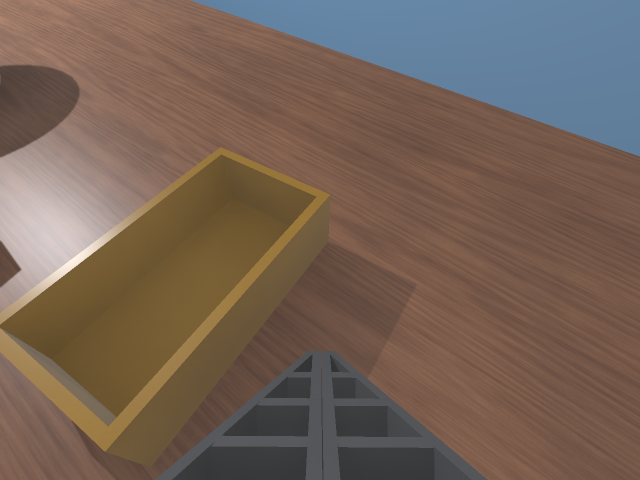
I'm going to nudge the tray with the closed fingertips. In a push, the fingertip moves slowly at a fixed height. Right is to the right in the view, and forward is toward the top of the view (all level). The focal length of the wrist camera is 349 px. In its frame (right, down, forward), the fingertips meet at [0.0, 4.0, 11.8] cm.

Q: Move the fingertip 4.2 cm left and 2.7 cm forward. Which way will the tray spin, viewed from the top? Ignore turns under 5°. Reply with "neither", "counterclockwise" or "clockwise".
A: neither

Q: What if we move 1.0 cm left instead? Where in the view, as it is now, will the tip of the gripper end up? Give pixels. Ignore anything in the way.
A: [290, 357]
